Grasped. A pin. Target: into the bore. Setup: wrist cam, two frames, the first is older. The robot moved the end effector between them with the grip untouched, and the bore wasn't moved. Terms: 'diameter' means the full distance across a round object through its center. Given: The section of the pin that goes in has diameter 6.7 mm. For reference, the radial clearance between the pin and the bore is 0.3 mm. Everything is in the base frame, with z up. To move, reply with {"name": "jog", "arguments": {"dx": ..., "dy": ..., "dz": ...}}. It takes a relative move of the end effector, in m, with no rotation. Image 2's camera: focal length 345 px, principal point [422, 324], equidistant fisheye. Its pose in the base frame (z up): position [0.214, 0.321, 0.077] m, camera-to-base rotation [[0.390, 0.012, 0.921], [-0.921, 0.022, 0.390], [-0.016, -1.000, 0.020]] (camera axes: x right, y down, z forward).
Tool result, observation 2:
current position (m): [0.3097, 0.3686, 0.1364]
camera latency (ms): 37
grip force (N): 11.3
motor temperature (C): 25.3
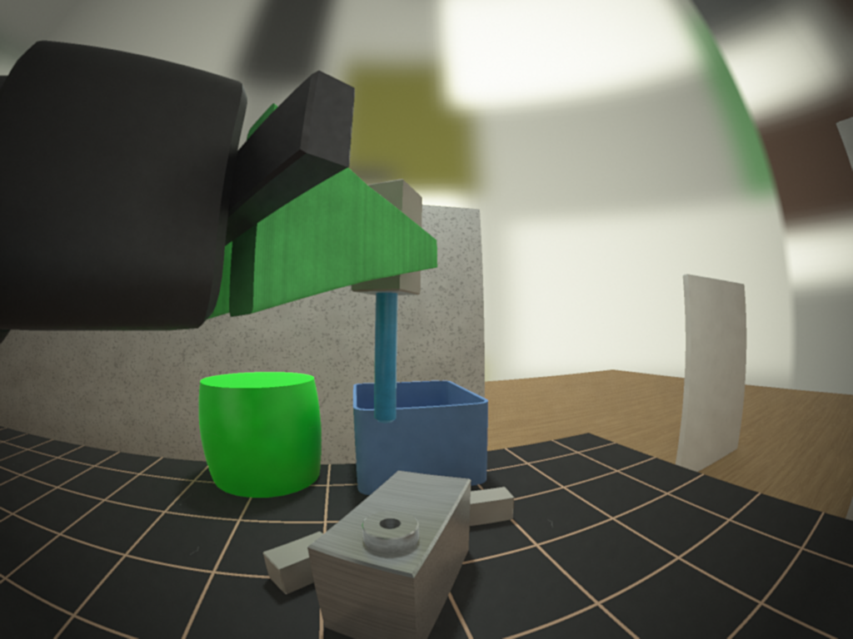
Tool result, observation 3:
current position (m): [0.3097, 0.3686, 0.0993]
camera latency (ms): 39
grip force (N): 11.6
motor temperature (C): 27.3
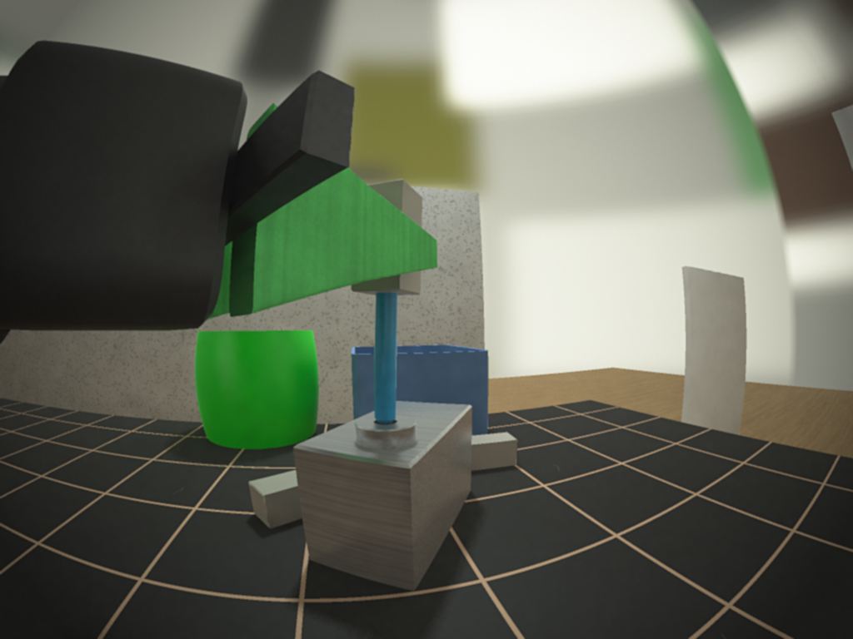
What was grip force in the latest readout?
11.6 N

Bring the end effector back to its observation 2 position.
{"name": "jog", "arguments": {"dx": 0.0000, "dy": 0.0000, "dz": 0.0371}}
